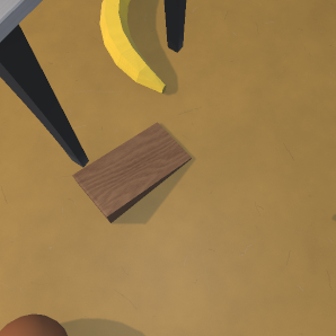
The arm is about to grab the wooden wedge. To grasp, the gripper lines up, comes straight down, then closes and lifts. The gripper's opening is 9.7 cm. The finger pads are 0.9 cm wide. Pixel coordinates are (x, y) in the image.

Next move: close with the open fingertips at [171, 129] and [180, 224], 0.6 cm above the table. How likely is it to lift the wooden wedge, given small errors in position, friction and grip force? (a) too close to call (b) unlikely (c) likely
b
